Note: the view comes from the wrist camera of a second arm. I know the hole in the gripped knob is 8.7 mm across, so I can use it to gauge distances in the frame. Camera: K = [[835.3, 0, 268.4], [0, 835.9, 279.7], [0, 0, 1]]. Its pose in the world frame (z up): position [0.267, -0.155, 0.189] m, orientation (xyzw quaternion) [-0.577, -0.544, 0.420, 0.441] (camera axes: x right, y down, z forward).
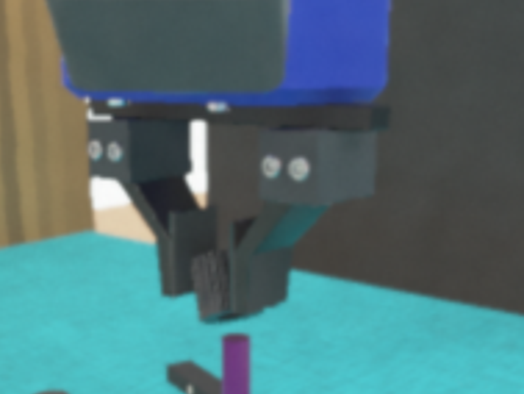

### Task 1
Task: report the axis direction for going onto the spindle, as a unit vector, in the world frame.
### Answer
[0.00, 0.00, -1.00]

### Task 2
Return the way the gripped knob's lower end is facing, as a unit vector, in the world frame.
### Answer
[0.48, 0.14, -0.87]

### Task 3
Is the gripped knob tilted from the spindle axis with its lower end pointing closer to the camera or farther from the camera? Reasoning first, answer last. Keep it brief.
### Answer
If it were straight, the gripped knob would be seen about 73° from end-on
It's seen about 101° from end-on
Its tail end leans 101 - 73 = 28° farther from the camera, so its lower end points closer to the camera
Answer: closer

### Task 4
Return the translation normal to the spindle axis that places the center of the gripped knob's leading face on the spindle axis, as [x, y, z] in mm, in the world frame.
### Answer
[-1.3, 1.0, 0.0]

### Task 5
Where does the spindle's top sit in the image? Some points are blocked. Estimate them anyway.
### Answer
(235, 337)

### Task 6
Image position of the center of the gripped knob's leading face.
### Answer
(232, 316)

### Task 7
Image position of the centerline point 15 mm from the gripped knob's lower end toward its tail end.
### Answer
(223, 264)

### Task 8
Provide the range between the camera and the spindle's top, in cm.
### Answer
23.6 cm

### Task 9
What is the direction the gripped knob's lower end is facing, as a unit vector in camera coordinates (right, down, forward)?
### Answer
[0.17, 0.96, -0.23]

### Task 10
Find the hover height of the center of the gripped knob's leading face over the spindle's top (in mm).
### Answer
6.6 mm

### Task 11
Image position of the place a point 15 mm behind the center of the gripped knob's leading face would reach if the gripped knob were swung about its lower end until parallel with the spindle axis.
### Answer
(231, 263)

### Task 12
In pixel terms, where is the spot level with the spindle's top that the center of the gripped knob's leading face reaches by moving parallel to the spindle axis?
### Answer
(232, 338)
